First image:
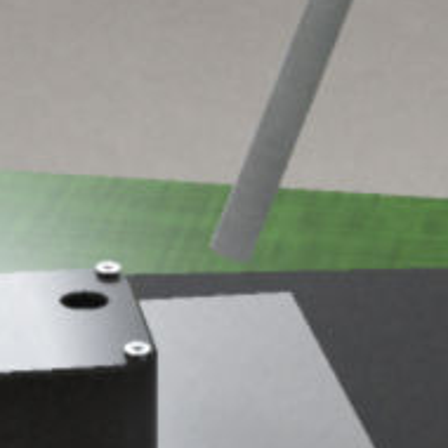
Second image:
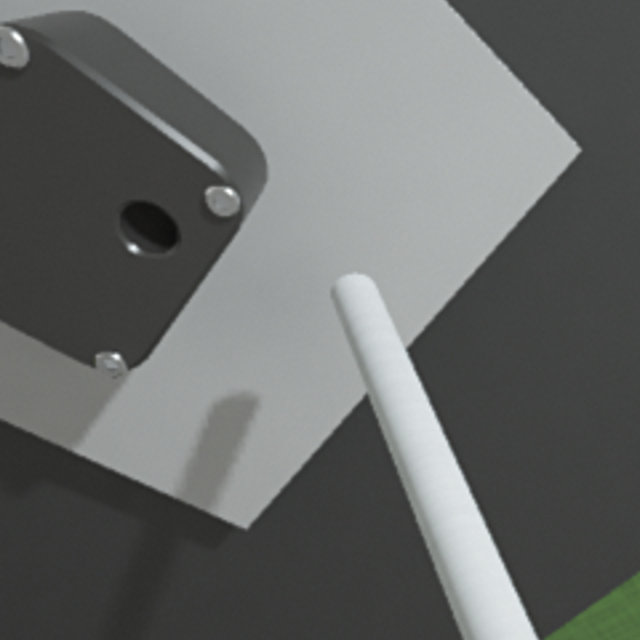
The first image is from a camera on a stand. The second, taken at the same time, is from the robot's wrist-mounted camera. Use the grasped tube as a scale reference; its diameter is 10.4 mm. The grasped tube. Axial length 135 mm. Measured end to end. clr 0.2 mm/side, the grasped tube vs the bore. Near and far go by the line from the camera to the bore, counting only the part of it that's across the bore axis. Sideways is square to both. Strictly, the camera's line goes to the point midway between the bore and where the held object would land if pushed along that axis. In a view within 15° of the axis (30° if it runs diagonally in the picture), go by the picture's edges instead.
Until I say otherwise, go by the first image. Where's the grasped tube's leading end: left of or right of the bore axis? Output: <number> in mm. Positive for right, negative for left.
35.7
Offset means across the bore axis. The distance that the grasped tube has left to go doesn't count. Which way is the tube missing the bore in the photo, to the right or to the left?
It's missing it to the right.
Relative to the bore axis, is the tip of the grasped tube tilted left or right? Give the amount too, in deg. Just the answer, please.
Left, 20°
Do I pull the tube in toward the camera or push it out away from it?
Pull it in toward the camera, 22.8 mm.
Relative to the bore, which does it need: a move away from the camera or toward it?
toward
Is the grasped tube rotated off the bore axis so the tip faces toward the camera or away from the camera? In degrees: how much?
Toward, 4°
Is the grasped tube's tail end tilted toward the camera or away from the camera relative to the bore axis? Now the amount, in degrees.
Away, 4°
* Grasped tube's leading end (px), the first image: (230, 253)
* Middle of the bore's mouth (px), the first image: (84, 300)
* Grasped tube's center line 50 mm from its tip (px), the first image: (302, 69)
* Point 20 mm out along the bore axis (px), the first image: (83, 223)
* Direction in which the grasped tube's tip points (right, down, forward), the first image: [-0.32, 0.90, 0.31]
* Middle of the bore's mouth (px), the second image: (147, 229)
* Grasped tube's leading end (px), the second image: (354, 293)
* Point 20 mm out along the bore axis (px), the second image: (115, 264)
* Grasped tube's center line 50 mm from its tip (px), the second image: (417, 444)
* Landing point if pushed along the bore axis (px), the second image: (355, 287)
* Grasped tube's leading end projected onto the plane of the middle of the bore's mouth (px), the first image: (229, 265)
